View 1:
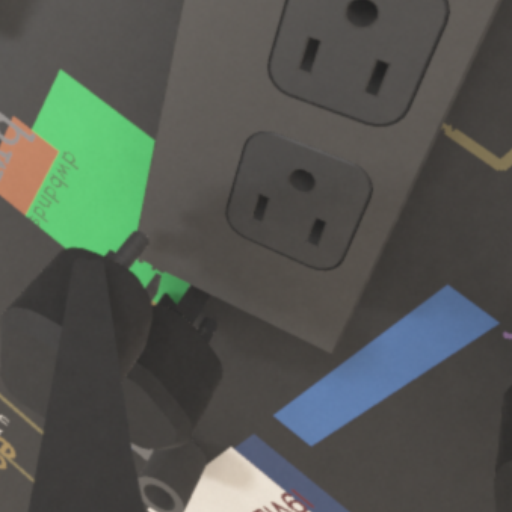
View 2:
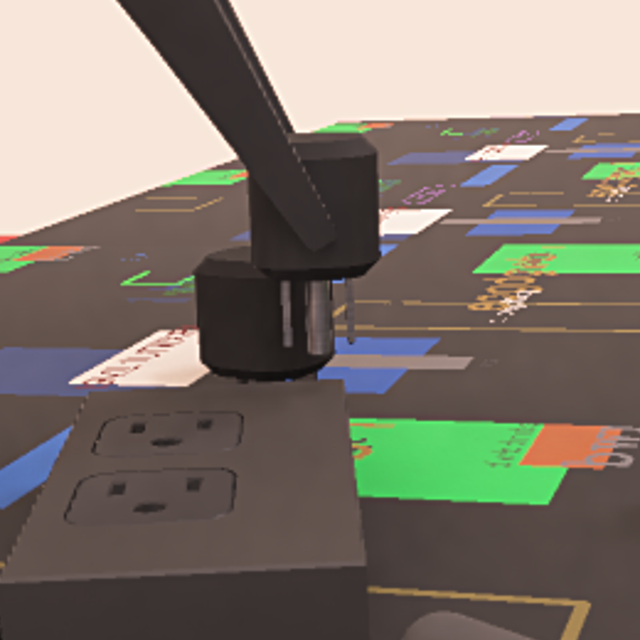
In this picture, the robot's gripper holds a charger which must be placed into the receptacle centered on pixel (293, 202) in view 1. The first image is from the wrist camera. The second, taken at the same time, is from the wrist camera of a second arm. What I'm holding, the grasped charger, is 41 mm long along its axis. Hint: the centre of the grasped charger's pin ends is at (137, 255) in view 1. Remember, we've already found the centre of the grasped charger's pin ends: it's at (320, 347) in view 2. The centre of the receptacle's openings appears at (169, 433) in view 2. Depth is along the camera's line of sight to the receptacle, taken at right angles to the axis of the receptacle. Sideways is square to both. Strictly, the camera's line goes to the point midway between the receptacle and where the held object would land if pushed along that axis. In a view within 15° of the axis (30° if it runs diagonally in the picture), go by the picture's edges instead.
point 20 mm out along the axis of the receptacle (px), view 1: (263, 258)
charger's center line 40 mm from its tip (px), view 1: (43, 375)
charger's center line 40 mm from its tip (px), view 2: (311, 143)
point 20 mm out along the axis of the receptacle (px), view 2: (161, 327)
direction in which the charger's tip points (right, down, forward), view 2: [0.05, 0.96, 0.29]
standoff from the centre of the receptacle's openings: 9 mm
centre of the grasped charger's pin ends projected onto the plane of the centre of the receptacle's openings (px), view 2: (322, 391)
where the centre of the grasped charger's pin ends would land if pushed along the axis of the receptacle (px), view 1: (153, 234)
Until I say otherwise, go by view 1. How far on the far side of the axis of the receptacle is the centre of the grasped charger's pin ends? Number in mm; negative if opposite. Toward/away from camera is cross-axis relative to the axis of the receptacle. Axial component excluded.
+32
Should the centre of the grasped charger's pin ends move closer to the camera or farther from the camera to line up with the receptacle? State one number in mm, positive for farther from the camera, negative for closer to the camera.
-32
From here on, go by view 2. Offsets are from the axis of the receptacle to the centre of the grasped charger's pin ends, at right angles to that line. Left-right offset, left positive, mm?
-30 mm
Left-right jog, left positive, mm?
30 mm
